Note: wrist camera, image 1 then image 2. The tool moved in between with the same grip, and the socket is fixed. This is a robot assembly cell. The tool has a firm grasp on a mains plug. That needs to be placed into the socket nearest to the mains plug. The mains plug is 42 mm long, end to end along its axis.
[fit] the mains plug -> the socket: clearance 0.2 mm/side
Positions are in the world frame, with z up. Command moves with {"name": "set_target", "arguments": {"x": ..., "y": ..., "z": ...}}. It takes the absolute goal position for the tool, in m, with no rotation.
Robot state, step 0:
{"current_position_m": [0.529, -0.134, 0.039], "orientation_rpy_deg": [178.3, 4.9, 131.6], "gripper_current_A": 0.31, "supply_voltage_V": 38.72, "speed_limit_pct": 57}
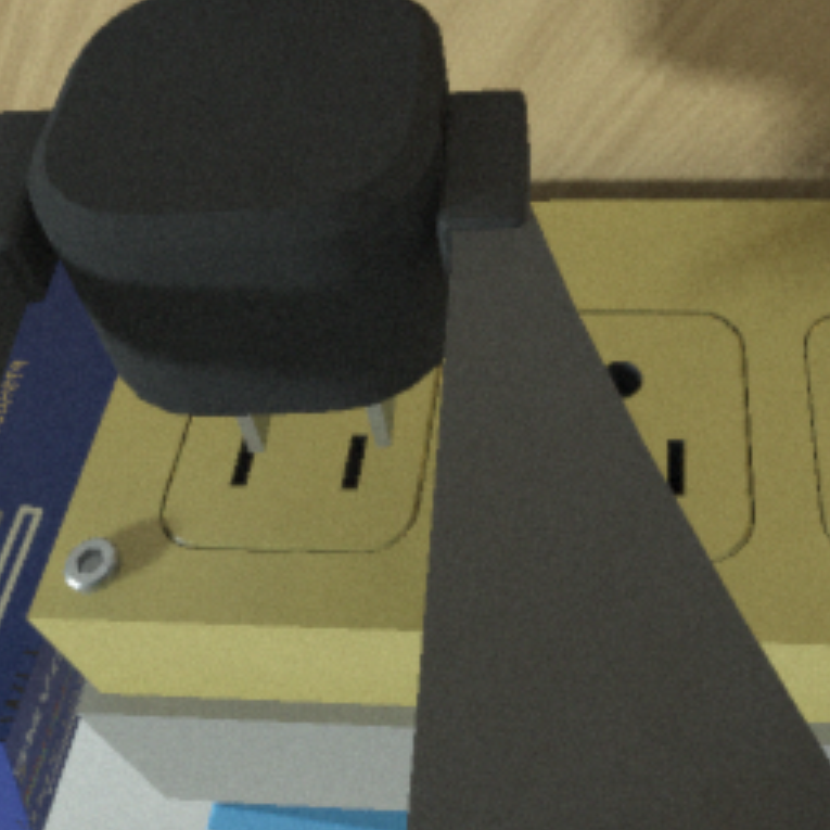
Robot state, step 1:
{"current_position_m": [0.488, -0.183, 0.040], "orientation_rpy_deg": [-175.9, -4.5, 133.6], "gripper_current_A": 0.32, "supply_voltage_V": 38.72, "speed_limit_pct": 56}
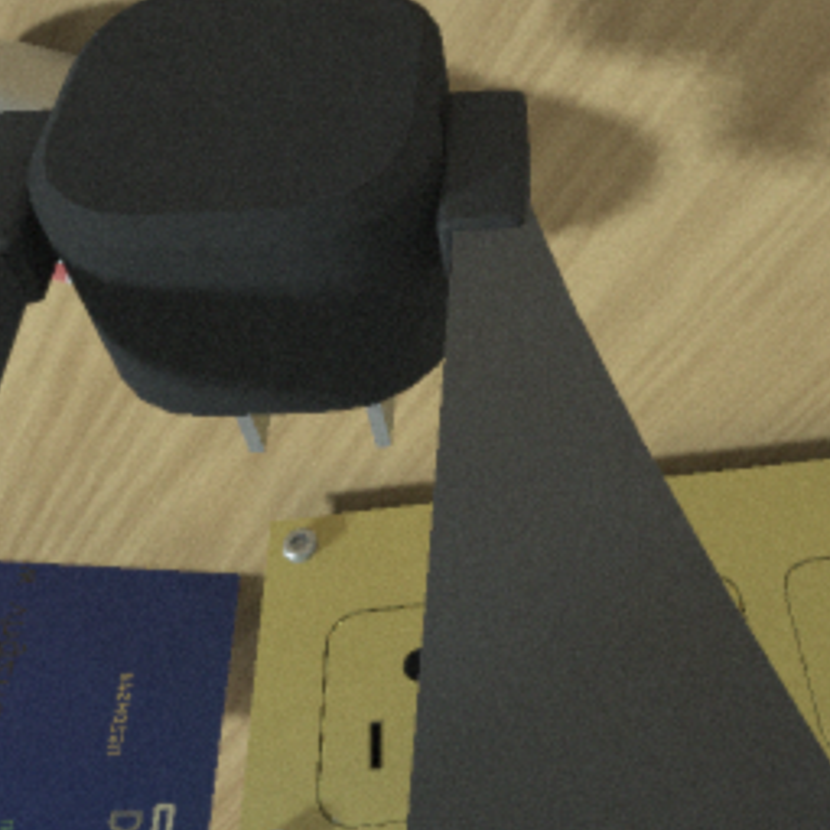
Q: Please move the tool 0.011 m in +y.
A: {"name": "set_target", "arguments": {"x": 0.488, "y": -0.172, "z": 0.040}}

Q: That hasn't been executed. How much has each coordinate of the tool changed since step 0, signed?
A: [-0.041, -0.049, 0.001]
